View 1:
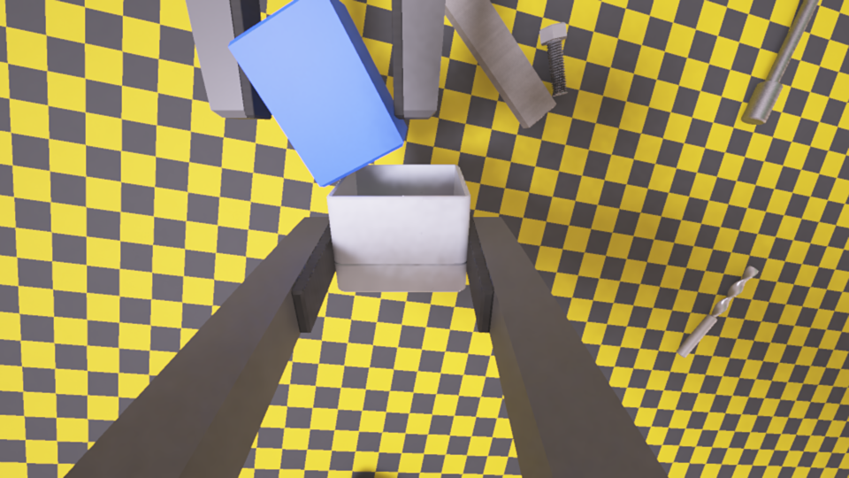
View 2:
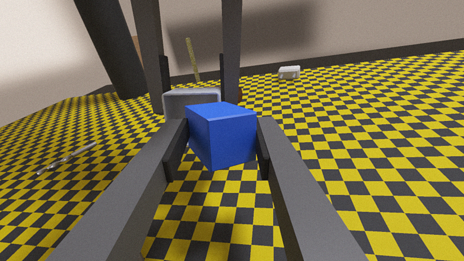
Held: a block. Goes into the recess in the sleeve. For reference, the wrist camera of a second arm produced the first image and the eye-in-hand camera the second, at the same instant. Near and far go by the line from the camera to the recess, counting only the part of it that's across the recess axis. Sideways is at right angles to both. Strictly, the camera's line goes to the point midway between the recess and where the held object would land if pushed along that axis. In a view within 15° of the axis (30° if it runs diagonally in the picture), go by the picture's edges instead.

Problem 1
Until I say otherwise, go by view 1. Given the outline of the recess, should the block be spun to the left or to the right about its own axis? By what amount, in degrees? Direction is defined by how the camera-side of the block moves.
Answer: 0.0°
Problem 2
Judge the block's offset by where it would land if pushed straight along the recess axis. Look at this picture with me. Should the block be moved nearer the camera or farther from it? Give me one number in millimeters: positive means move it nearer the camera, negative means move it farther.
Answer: +1 mm
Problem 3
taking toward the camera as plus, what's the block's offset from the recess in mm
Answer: -1 mm
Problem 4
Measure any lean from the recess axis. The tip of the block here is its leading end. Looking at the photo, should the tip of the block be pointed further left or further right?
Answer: It should be pointed further left.
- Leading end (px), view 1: (368, 157)
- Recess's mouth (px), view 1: (402, 178)
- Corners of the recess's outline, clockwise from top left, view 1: (355, 165), (454, 165), (465, 195), (331, 195)
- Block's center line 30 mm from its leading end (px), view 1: (296, 31)
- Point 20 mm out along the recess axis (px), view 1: (399, 92)
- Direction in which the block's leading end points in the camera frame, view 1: [0.45, 0.80, 0.39]
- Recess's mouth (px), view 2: (192, 120)
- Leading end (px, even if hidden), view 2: (206, 123)
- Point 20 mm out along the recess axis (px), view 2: (184, 132)
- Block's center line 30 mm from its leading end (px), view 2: (231, 140)
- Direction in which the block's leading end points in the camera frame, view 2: [-0.46, -0.26, 0.85]
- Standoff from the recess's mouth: 5 mm
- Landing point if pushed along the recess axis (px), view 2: (207, 120)
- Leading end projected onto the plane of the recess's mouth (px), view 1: (370, 178)
